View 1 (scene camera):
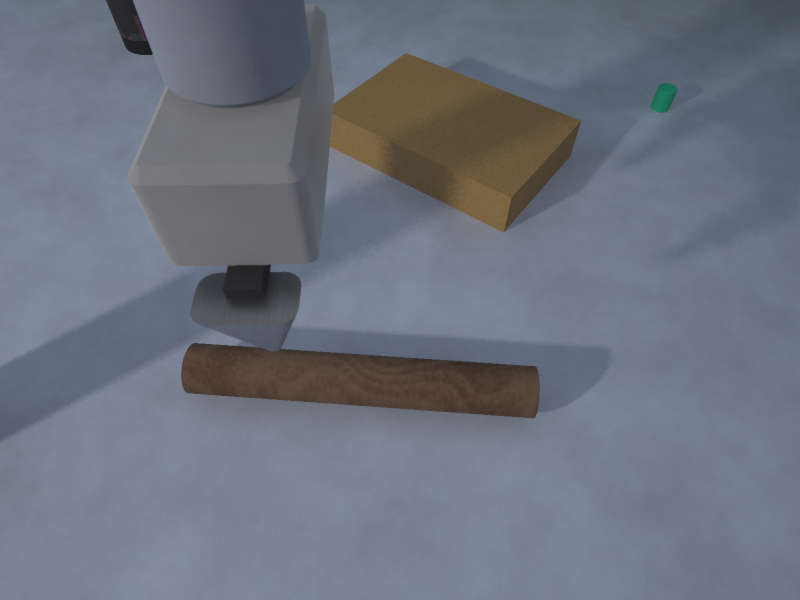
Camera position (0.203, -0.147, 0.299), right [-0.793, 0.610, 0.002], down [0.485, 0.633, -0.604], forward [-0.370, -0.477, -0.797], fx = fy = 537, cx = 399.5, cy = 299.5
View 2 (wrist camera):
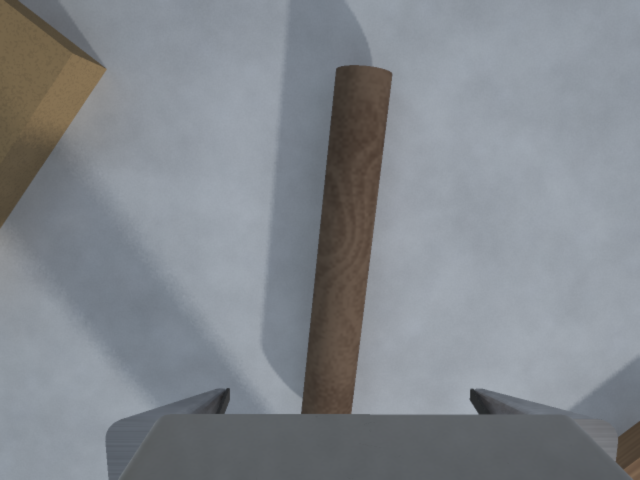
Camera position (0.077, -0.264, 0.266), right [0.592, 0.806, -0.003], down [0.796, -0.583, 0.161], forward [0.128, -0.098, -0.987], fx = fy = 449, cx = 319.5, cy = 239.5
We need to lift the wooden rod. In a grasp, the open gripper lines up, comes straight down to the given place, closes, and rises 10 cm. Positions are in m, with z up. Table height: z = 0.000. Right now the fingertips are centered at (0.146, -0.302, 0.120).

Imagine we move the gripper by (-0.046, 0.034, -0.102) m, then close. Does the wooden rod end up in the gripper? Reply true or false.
true

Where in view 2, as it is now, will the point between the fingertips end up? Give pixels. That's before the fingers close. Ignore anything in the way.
(340, 205)

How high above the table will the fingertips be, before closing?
0.017 m

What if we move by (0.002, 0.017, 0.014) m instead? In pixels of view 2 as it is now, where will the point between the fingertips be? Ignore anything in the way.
(398, 391)

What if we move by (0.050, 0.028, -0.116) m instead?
(422, 334)
